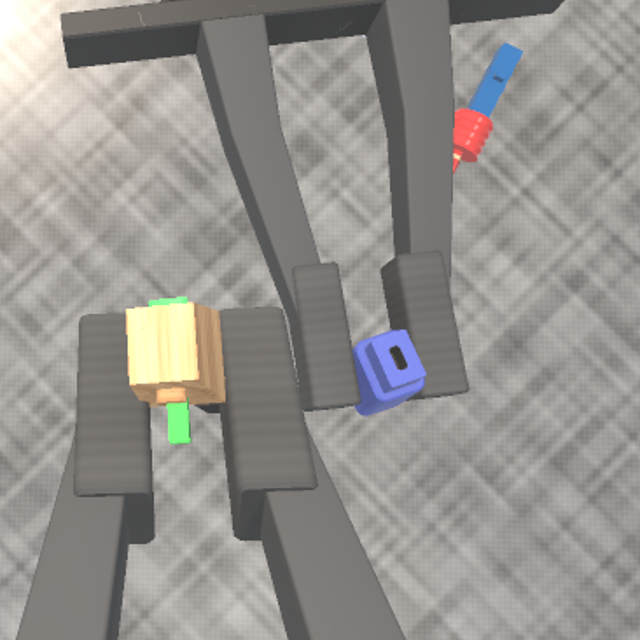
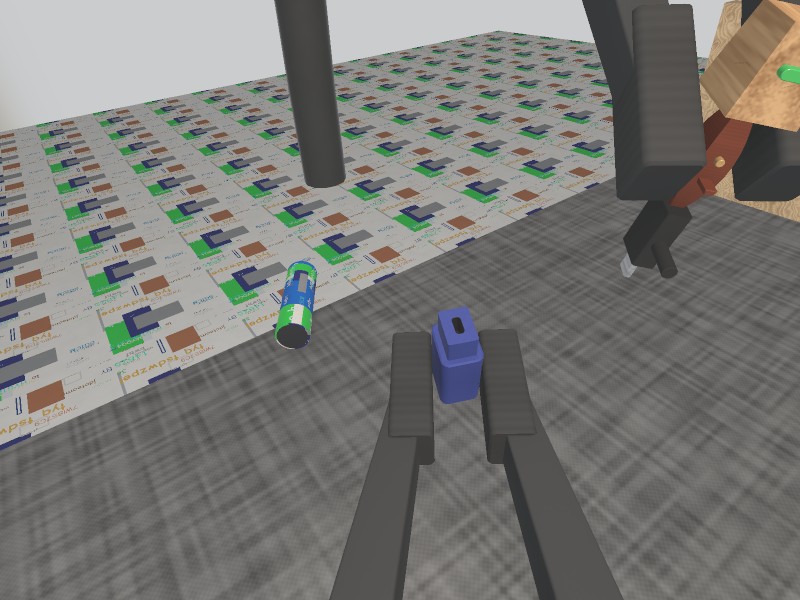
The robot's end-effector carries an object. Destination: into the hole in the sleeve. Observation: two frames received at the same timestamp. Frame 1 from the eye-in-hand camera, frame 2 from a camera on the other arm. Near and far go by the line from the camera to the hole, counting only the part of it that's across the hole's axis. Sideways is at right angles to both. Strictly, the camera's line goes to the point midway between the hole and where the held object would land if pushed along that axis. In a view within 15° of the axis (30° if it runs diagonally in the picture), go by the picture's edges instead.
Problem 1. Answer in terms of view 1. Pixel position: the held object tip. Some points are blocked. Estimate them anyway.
(222, 391)
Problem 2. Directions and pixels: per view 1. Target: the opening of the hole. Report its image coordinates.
(398, 357)
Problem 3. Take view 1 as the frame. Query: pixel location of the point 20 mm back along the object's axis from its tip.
(202, 375)
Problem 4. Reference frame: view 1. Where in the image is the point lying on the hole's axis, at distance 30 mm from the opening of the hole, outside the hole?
(449, 312)
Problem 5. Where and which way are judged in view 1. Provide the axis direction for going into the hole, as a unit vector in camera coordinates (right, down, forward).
[0.08, 0.33, 0.94]
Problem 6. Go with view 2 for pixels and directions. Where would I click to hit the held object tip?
(624, 270)
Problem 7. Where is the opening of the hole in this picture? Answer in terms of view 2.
(458, 325)
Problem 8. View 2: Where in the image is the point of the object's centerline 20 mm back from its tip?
(683, 189)
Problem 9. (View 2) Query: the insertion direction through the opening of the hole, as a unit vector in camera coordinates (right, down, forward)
[0.05, 0.63, 0.77]
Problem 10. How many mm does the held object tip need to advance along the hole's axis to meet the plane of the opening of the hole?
11 mm
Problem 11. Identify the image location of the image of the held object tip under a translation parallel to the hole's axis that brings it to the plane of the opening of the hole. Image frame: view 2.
(608, 306)
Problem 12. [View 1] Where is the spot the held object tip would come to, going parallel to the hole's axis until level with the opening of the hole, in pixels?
(219, 403)
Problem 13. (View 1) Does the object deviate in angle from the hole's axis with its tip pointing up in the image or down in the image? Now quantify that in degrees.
3.4° up
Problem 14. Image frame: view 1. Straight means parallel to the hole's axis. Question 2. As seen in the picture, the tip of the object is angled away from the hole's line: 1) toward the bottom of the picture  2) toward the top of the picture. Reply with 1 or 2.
2
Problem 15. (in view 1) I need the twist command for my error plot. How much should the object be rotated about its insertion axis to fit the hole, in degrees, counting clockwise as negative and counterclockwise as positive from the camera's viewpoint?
16.6°
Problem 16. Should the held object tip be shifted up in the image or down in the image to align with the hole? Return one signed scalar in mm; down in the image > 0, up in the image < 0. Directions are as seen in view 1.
-8
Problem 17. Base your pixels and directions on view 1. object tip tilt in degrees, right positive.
11.9
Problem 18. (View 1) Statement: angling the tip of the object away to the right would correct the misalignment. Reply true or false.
false
